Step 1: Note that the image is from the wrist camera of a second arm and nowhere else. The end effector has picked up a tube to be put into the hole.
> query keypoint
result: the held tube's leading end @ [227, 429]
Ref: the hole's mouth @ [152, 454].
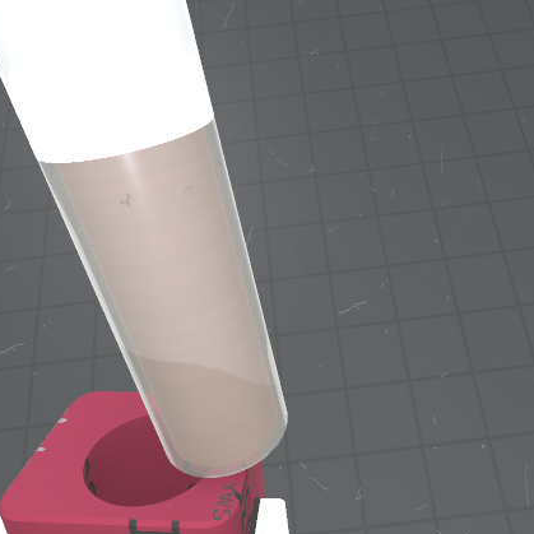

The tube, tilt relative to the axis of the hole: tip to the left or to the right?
right
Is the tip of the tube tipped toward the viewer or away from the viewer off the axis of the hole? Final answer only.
away
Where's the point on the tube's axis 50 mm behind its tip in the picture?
[158, 222]
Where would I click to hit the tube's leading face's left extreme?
[172, 448]
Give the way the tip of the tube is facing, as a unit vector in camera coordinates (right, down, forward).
[0.16, 0.84, 0.51]
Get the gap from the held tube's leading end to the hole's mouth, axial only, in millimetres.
3 mm
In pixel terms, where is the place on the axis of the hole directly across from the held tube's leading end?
[150, 444]
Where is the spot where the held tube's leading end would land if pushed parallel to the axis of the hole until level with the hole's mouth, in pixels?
[228, 440]
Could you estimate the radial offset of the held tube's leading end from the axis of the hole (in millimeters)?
17 mm
